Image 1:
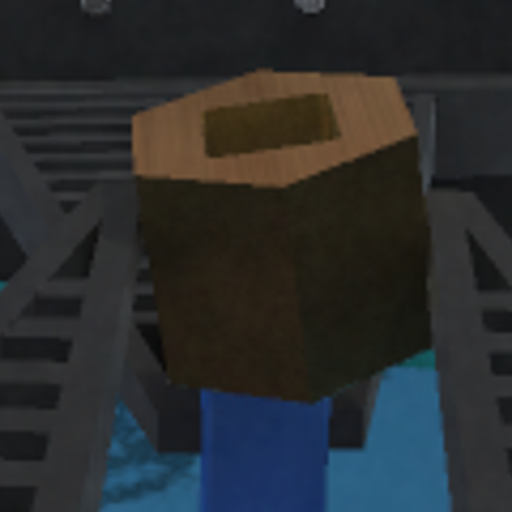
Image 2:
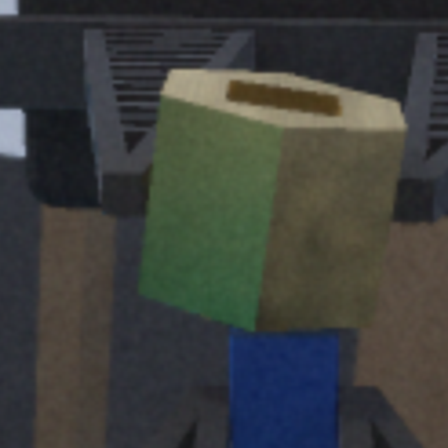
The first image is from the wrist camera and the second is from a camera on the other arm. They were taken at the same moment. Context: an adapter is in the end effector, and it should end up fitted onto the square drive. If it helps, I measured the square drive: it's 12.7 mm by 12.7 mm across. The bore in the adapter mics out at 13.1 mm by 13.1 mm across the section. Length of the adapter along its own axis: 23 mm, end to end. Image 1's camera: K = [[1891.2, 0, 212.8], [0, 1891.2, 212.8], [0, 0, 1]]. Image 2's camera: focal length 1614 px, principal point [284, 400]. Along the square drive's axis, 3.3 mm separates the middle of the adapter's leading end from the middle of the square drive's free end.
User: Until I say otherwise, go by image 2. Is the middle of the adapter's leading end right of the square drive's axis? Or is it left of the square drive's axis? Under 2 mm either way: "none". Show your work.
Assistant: Leading end at [256, 291], square drive at [283, 321]
Gap along the axis ≈ 3.3 mm
Pushed straight on, it lands at [256, 317]
Its miss has a component of 26.7 px left
Scale that way ≈ 8.4 px/mm
Offset = 26.7 / 8.4 = 3.2 mm
Answer: left
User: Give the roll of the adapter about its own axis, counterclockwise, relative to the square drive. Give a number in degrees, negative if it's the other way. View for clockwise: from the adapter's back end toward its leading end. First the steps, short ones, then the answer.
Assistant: Across its leading end, its midline runs from [143, 275] to [369, 307]
Matched to the square drive, that would run from [143, 276] to [369, 306]
So it's rolled about 1° clockwise
Answer: -1
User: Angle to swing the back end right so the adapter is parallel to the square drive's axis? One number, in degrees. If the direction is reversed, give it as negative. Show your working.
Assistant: Leading end at [256, 291]
20 mm back along its center line: [280, 126]
If it were straight, that would be at [255, 122]
The difference has a component of 25.1 px right
At about 8.74 px/mm, that's 25.1 / 8.74 = 2.9 mm
Its back end leans asin(2.9 / 20) = 8° that way, so its leading end points left
Answer: -8
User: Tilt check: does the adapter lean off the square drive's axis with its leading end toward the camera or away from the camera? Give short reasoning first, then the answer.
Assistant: If it were straight, the adapter would be seen about 74° from end-on
It's seen about 72° from end-on
Its back end leans 74 - 72 = 2° toward the camera, so its leading end points away from the camera
Answer: away
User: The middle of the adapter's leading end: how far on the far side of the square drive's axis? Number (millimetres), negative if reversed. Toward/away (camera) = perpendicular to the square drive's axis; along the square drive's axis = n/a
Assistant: 1.4
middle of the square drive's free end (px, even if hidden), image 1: [264, 352]
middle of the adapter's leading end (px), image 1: [296, 331]
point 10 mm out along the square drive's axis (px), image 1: [266, 268]
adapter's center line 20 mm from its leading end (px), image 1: [273, 154]
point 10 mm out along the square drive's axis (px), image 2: [283, 238]
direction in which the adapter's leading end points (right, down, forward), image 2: [-0.14, 0.92, 0.36]
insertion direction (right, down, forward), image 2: [0.00, 0.94, 0.33]
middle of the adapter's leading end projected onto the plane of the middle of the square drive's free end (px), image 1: [296, 358]
